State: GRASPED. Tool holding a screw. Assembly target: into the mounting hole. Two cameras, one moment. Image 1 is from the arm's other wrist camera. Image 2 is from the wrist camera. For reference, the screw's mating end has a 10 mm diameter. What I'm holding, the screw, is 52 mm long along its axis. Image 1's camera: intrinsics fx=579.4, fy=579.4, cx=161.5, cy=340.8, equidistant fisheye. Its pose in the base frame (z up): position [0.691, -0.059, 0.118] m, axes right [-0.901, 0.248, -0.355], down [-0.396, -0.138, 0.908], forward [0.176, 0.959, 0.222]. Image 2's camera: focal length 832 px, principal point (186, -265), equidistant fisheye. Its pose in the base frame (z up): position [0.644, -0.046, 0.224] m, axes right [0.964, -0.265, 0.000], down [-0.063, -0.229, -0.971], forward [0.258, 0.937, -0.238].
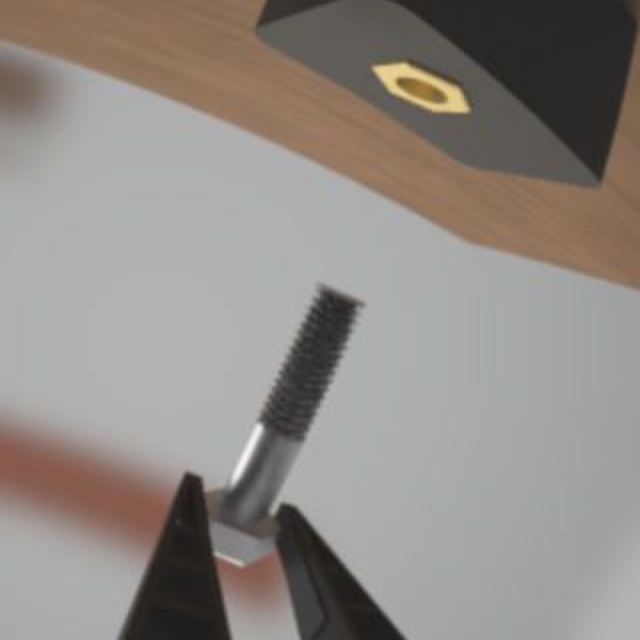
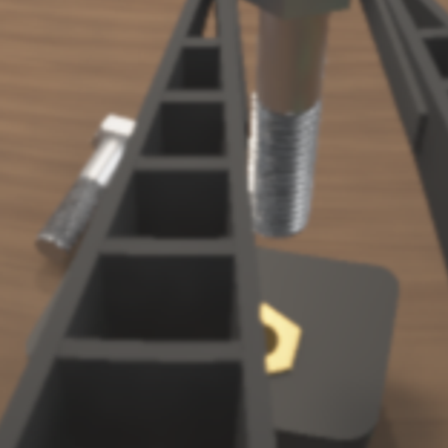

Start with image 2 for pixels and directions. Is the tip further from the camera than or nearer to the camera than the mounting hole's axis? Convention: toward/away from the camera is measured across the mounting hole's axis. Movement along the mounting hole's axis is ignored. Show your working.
Image 2: tip at (277, 219), mounting hole at (252, 339)
Image 1: tip at (341, 292), mounting hole at (421, 90)
Let g be the gap along the axis, d the offset away from image 2's camera, and s the offset to the right in image 2
s ≈ 2.4 mm
In image 2 it looks 20.5 mm out along the axis: 0.57 g + 0.82 d - 0.01 s = 20.5
In image 1 it looks 37.1 mm out along the axis: 0.94 g + 0.3 d - 0.16 s = 37.1
Solving: g = 41.0 mm, d = -3.5 mm
So: Nearer
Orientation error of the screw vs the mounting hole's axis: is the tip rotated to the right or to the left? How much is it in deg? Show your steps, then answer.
Tip at (277, 219)
30 mm back along its center line: (289, 76)
If it were straight, that would be at (289, 76)
The difference has a component of 0.0 px to the right
At about 7.02 px/mm, that's 0.0 / 7.02 = 0.0 mm
Its rear end leans asin(0.0 / 30) = 0° that way
So: 0 deg
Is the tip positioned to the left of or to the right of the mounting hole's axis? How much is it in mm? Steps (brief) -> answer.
Tip at (277, 219), mounting hole at (252, 339)
Gap along the axis ≈ 41.0 mm
Pushed straight in, it lands at (263, 354)
Its miss has a component of 12.4 px to the right
Scale that way ≈ 5.2 px/mm
Offset = 12.4 / 5.2 = 2.4 mm
So: Right, 2.4 mm
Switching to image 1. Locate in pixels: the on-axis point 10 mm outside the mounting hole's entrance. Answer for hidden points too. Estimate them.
(405, 137)
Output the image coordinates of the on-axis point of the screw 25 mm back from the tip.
(285, 420)
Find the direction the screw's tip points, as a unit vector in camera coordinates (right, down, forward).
[0.36, -0.91, -0.22]
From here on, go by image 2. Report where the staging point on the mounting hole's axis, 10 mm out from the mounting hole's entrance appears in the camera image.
(255, 311)
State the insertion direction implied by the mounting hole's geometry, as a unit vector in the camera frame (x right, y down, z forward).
[0.00, 0.97, 0.24]
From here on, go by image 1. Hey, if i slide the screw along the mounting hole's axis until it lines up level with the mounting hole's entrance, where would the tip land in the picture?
(422, 82)
